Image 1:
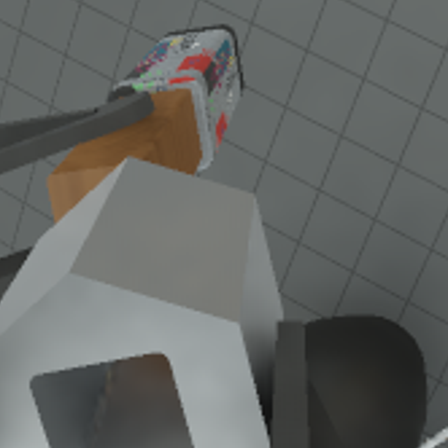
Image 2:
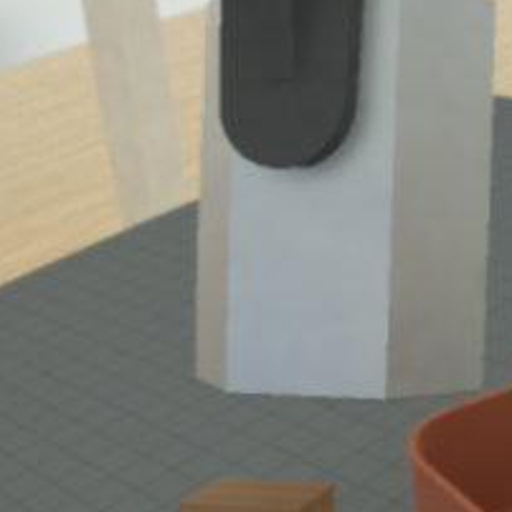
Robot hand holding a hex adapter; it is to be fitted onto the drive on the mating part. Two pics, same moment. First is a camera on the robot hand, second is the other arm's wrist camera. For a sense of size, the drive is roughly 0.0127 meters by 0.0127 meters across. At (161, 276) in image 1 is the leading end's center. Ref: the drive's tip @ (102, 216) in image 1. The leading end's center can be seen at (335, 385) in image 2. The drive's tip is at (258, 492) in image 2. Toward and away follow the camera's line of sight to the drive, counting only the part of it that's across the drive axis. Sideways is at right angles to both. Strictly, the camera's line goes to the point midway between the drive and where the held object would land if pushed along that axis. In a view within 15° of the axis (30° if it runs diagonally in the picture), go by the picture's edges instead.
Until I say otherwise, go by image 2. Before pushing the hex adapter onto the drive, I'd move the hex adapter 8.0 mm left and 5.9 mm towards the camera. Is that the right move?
Not yet. Turn the hex adapter 4 degrees clockwise, as seen from its tail end. Then make that move, and slide it straight on.
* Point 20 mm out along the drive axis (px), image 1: (70, 265)
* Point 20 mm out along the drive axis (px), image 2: (255, 294)
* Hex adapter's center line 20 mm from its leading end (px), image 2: (340, 194)
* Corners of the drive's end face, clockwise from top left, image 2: (176, 502), (223, 477), (336, 483), (298, 509)
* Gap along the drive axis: 10.1 mm
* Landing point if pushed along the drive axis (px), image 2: (335, 479)
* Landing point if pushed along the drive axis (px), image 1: (172, 250)
